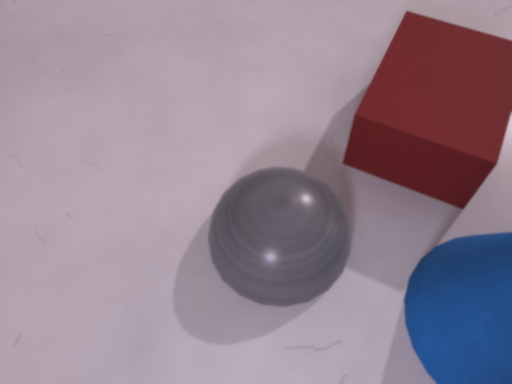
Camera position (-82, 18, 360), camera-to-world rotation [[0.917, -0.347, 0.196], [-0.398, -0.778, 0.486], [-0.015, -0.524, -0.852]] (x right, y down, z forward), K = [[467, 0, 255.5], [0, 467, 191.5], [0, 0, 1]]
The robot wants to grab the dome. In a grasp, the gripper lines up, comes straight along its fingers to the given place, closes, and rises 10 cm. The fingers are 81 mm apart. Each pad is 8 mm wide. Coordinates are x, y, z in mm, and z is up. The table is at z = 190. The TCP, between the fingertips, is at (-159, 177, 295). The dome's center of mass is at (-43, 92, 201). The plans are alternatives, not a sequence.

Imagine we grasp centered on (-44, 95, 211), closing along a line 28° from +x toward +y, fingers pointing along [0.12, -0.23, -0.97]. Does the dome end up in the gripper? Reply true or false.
false

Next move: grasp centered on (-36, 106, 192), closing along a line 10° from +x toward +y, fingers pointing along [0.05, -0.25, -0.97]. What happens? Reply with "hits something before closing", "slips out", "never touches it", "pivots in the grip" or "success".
hits something before closing
